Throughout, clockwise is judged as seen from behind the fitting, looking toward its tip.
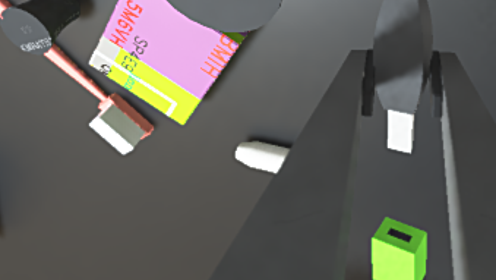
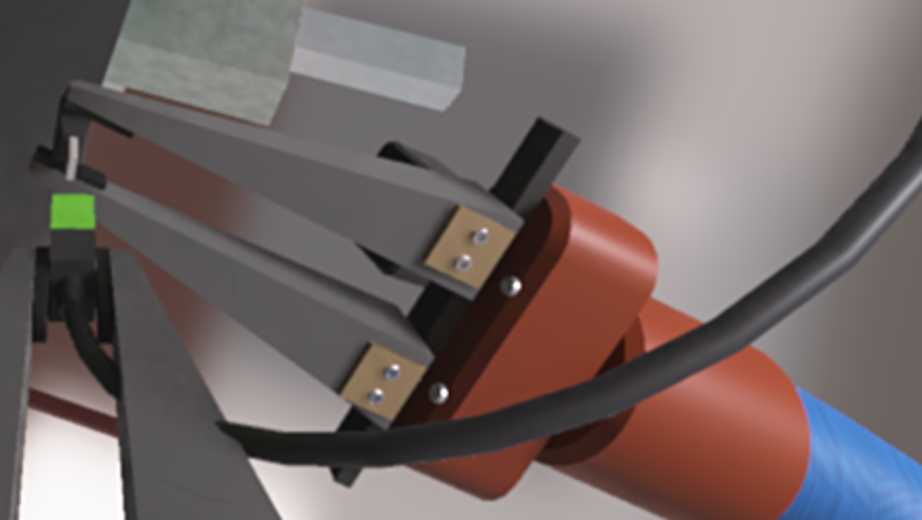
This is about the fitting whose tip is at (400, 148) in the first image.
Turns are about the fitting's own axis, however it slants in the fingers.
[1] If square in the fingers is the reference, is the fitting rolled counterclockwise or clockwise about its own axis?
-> Clockwise

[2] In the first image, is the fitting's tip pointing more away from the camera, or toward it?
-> Away
